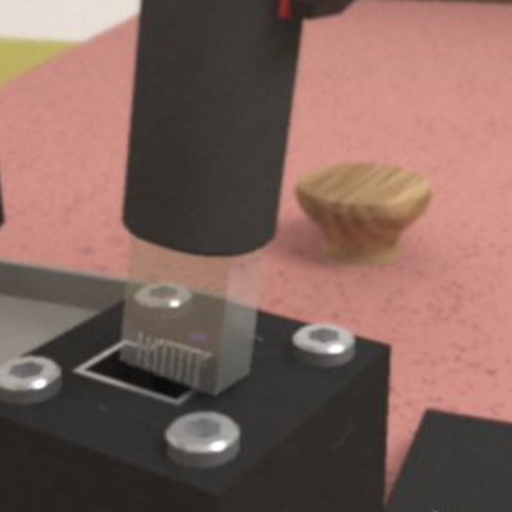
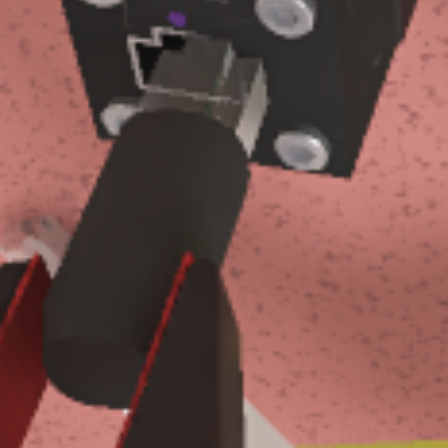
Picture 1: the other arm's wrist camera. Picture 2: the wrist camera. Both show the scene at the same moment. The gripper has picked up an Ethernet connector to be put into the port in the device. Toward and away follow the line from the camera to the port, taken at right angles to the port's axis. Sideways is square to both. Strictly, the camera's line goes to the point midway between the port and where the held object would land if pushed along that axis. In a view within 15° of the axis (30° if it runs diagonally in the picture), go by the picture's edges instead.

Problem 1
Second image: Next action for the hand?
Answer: Tilt the Ethernet connector's tail end 7.0° away from the camera, pivoting on its tip. Shift the Ethernet connector 3.1 mm left and 2.4 mm away from the camera. Then guide it straight in.
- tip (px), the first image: (184, 368)
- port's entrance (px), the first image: (150, 370)
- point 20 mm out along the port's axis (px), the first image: (142, 189)
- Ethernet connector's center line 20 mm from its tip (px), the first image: (204, 183)
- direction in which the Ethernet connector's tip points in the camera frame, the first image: [-0.14, 0.94, 0.30]
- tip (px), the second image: (216, 75)
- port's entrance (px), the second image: (188, 71)
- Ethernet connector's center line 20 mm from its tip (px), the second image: (174, 184)
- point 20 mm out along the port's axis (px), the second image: (133, 189)
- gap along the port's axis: 0.9 mm
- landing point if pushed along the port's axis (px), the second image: (218, 70)
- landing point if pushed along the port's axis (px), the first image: (184, 376)
